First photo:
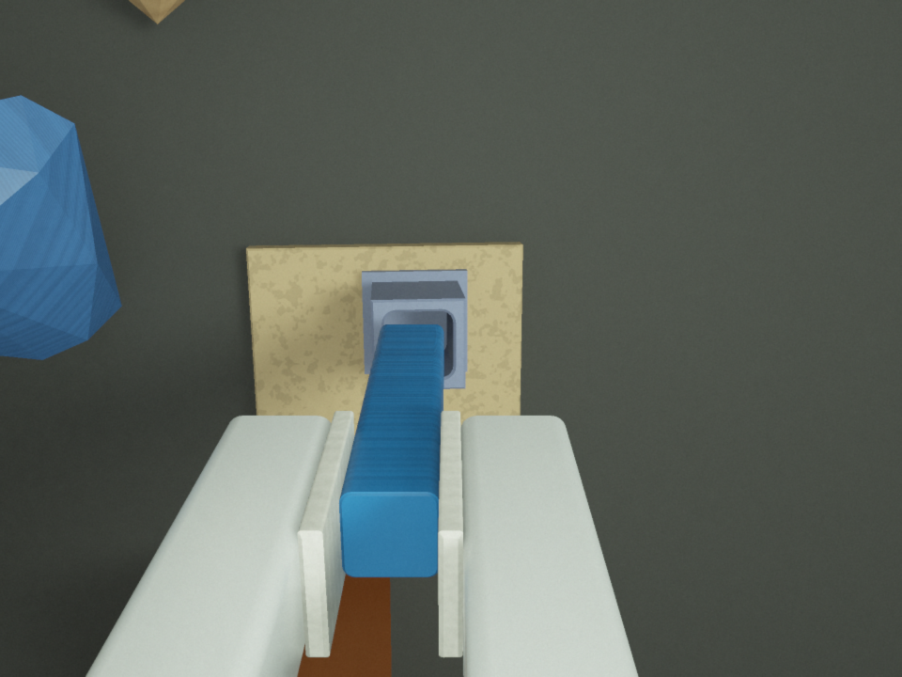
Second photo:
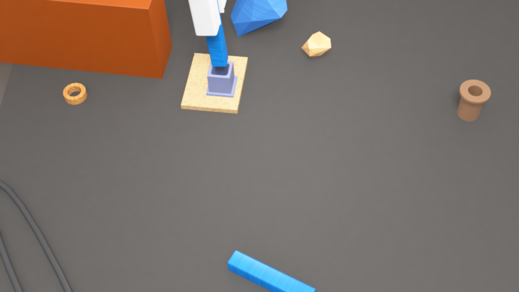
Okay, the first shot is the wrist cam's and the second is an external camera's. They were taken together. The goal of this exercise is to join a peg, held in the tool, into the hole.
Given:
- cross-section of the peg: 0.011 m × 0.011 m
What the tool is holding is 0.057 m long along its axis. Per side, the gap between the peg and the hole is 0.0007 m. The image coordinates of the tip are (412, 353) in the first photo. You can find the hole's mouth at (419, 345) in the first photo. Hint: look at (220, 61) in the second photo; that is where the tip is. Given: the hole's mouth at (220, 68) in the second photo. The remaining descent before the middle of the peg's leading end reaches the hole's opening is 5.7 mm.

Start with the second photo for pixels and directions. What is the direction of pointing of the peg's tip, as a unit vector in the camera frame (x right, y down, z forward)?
[0.11, 0.66, 0.74]
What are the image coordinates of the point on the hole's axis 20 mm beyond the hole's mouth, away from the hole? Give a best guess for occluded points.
(218, 49)
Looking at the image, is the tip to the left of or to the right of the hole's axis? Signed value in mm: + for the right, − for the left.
0.5
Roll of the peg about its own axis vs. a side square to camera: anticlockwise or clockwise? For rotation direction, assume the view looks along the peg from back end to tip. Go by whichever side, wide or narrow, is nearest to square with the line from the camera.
Clockwise
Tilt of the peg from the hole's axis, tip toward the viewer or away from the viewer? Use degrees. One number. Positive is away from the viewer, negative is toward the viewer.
-6
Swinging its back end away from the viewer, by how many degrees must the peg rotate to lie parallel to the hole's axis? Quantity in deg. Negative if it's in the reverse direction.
-6
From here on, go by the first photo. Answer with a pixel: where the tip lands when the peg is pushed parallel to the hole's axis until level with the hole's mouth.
(411, 345)
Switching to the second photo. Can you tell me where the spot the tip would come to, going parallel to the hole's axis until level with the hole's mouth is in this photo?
(220, 67)
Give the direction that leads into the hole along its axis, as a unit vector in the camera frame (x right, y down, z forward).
[0.02, 0.60, 0.80]
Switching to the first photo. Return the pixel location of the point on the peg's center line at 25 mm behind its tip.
(404, 414)
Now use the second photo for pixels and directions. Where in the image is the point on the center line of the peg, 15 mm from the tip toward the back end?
(217, 46)
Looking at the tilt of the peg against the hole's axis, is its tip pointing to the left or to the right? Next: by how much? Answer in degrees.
4° right
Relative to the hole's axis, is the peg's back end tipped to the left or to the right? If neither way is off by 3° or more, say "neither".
Left
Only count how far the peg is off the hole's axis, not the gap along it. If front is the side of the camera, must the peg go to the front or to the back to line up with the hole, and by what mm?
To the front, 1.4 mm.
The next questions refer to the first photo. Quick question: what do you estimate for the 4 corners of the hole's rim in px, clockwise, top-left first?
(383, 312), (453, 311), (453, 377), (385, 379)
